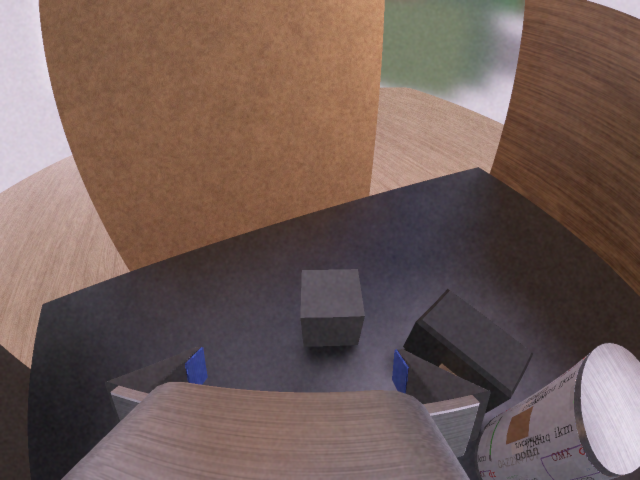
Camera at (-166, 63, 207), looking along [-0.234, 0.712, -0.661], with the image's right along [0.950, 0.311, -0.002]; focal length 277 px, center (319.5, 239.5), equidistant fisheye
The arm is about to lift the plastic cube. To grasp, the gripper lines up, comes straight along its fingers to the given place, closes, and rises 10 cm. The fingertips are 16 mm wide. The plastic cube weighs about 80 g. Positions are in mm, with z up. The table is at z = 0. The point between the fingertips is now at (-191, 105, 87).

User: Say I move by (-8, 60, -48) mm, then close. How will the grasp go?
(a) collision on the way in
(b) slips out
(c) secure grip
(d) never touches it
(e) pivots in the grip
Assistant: c

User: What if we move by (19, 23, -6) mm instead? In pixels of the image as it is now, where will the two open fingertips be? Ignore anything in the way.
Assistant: (261, 343) and (431, 337)

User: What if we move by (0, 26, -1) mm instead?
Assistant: (231, 321) and (400, 320)
